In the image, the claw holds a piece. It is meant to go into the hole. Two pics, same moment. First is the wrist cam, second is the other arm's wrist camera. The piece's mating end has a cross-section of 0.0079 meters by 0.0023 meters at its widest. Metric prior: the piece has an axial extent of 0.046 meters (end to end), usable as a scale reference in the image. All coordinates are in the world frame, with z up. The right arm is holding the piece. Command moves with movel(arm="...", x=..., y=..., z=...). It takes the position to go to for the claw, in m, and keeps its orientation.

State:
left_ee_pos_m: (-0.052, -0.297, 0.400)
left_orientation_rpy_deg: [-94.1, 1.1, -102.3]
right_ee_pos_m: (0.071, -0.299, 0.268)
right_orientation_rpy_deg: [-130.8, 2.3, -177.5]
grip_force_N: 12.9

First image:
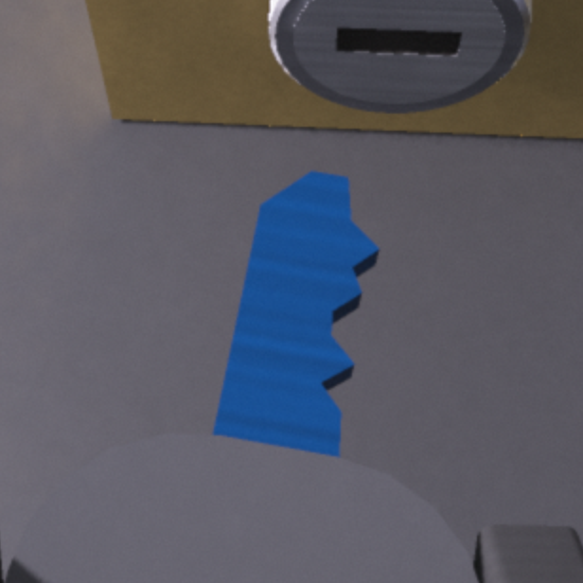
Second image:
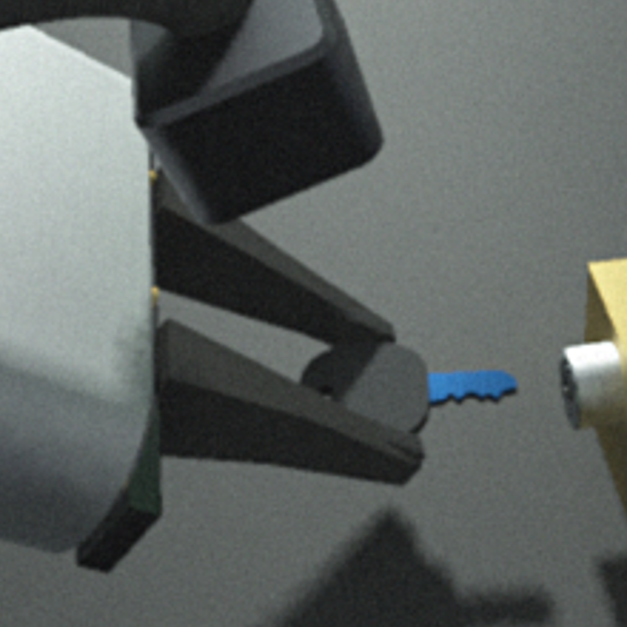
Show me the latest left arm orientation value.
[-94.1, 1.1, -102.3]
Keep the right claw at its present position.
movel(arm="right", x=0.071, y=-0.299, z=0.268)
